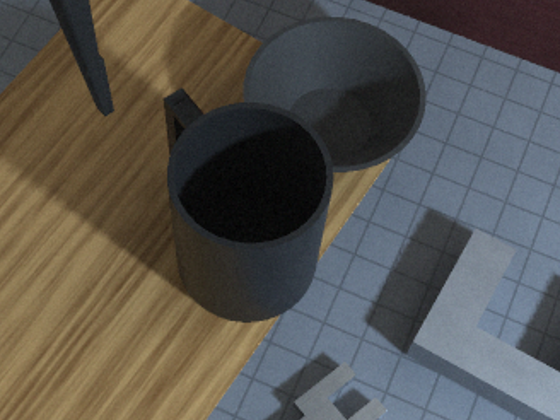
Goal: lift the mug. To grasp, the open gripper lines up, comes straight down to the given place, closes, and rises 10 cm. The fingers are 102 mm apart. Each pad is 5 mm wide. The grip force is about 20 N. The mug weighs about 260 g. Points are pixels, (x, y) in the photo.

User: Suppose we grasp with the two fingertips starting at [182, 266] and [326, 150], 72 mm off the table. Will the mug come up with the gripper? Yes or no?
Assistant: Yes
